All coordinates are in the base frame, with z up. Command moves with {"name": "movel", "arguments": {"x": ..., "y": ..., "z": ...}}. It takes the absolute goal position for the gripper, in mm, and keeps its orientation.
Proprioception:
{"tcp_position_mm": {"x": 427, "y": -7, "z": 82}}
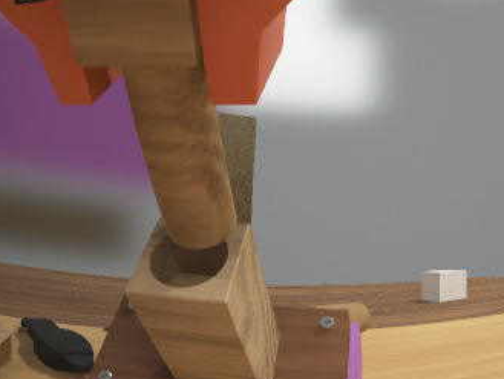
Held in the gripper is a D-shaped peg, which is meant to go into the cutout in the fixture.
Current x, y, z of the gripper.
{"x": 427, "y": -7, "z": 82}
